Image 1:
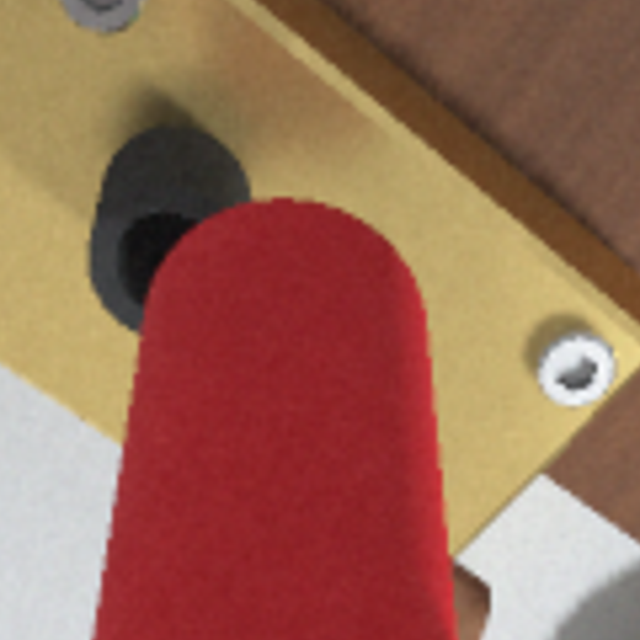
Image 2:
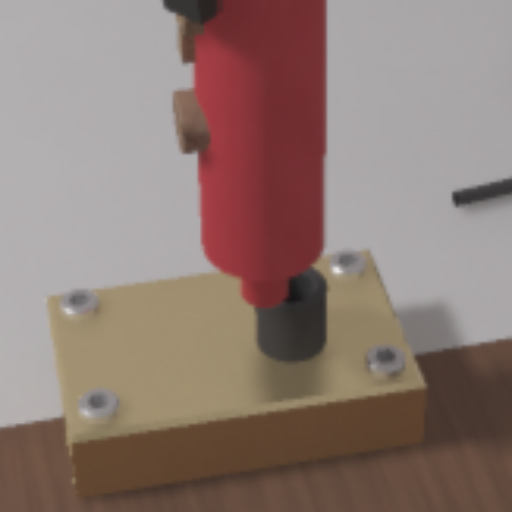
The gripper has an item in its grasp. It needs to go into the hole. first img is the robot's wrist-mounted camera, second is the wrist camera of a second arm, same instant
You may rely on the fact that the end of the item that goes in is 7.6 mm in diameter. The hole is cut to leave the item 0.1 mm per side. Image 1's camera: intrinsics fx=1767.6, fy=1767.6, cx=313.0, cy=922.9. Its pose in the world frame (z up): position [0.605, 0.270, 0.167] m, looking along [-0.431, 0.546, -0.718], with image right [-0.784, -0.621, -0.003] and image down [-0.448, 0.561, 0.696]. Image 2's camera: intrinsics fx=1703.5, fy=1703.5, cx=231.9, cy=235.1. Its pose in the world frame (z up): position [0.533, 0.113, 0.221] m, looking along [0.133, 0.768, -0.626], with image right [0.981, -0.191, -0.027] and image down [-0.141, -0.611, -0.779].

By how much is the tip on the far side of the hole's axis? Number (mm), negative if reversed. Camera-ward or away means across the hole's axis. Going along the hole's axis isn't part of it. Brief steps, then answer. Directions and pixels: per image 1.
Image 1: tip at (287,273), hole at (167,265)
Image 2: tip at (264,292), hole at (291,286)
Let g be the gap along the axis, d the offset away from image 1's camera, and s the offset to the right in image 1
s ≈ 8.8 mm
In image 1 it looks -1.0 mm out along the axis: 0.41 g + 0.91 d - 0.07 s = -1.0
In image 2 it looks -1.1 mm out along the axis: 0.76 g + 0.47 d - 0.45 s = -1.1
Solving: g = 5.6 mm, d = -2.9 mm
So: -2.9
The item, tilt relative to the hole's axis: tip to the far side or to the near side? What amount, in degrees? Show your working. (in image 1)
If it were straight, the item would be seen about 24° from end-on
It's seen about 24° from end-on
Its tail end leans 24 - 24 = 0°
So: 0°
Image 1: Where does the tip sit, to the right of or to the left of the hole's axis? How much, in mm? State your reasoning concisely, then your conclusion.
Tip at (287,273), hole at (167,265)
Gap along the axis ≈ 5.6 mm
Pushed straight in, it lands at (288,240)
Its miss has a component of 118.2 px right
Scale that way ≈ 13.5 px/mm
Offset = 118.2 / 13.5 = 8.8 mm
So: Right, 8.8 mm
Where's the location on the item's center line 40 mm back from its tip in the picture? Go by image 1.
(277,584)
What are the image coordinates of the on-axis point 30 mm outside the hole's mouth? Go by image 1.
(137,470)
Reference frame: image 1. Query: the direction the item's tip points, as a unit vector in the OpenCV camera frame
[0.00, -0.70, 0.72]
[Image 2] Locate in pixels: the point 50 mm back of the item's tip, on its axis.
(258,24)
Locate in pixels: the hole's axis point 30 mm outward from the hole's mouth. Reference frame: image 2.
(289,138)
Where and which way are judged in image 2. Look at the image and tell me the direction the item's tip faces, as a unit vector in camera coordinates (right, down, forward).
[0.03, 0.78, 0.63]
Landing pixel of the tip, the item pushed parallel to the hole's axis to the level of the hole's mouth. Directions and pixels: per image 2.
(264,319)
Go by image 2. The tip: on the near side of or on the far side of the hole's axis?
Near side
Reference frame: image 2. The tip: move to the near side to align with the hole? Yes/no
No
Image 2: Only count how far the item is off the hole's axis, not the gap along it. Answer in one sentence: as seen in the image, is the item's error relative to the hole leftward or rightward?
Its error is leftward.
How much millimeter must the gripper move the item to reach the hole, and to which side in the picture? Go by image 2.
4.3 mm to the right
